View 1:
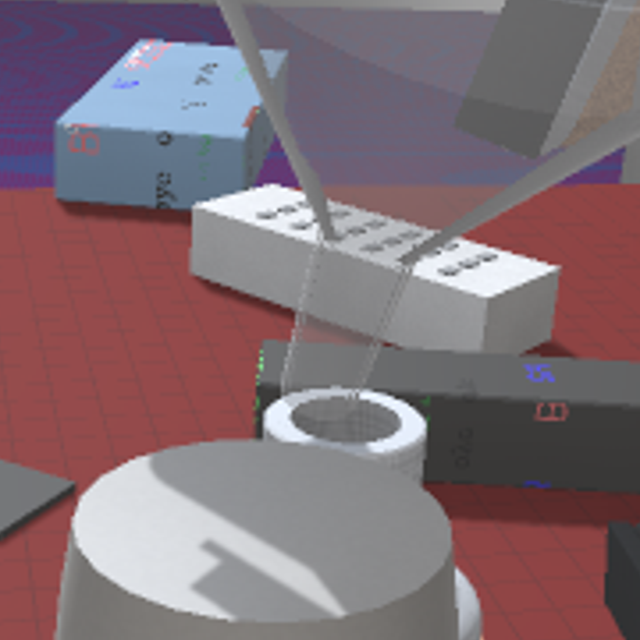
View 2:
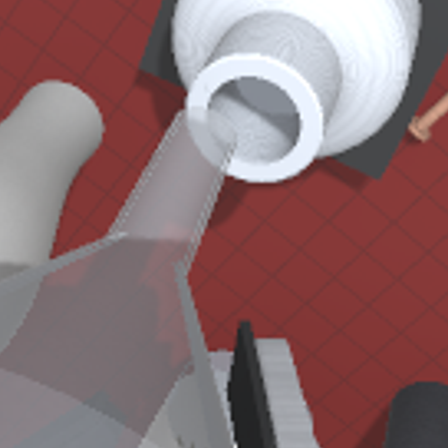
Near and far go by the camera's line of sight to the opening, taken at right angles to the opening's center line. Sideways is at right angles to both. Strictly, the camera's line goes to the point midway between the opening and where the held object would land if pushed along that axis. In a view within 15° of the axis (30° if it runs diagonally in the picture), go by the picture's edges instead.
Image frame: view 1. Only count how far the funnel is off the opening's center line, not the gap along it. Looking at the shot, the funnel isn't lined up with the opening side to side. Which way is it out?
Left
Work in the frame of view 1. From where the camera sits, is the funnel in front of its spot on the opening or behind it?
in front
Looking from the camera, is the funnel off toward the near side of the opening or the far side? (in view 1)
Near side
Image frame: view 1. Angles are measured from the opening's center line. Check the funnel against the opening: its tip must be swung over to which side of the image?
Right
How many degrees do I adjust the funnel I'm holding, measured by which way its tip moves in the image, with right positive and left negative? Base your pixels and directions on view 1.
11°
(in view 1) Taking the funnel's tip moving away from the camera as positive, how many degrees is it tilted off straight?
17°
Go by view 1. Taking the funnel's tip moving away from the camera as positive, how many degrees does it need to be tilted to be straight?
-17°
